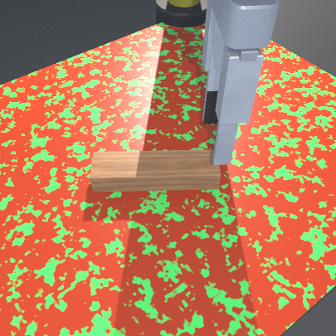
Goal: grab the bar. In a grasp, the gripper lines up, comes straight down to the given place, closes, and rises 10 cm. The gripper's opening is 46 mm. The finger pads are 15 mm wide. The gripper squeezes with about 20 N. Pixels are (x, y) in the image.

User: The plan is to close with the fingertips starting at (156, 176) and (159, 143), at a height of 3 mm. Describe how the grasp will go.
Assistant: A finger hits the bar on the way in.
